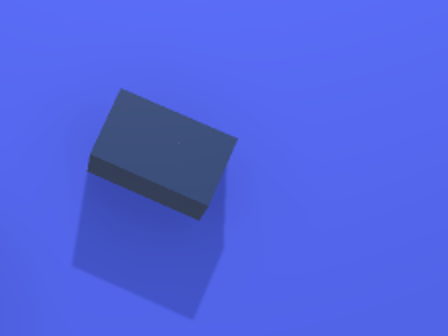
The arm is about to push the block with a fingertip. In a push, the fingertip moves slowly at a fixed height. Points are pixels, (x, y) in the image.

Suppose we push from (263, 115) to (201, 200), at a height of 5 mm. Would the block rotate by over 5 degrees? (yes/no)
yes

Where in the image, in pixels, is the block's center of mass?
(160, 155)

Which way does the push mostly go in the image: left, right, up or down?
down
